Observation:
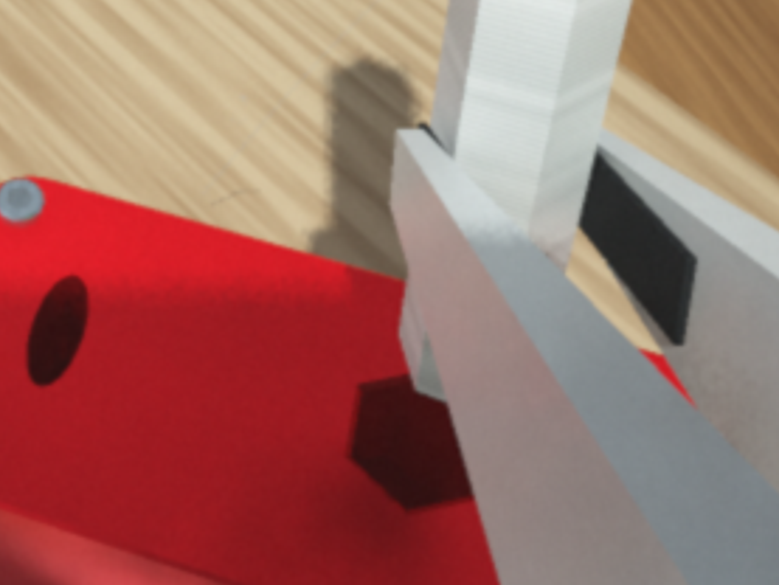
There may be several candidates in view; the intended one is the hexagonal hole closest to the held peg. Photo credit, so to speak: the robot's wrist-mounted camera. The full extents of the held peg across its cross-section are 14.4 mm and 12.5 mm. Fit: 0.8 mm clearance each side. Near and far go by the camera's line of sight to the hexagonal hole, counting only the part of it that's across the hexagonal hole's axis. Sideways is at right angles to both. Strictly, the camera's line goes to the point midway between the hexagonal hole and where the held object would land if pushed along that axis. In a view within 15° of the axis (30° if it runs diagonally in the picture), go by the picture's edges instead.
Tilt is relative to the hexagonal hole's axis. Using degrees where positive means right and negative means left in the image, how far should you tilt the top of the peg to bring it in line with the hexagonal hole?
11.4°
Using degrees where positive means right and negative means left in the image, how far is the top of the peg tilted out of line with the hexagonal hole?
-11.4°
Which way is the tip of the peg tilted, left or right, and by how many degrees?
Right, 11.4 degrees
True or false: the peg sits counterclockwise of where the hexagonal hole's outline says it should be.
True.
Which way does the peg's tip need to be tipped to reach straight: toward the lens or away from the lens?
Away from the lens, by 10.1°.
